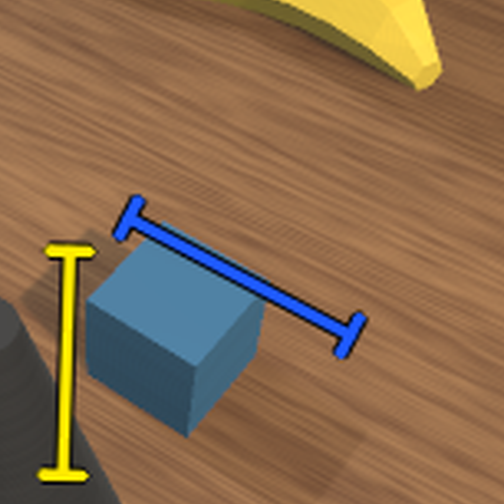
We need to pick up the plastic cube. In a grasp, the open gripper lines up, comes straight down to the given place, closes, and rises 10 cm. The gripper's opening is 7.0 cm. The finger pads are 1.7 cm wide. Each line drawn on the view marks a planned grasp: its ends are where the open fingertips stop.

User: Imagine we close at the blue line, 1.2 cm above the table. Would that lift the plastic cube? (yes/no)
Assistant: no
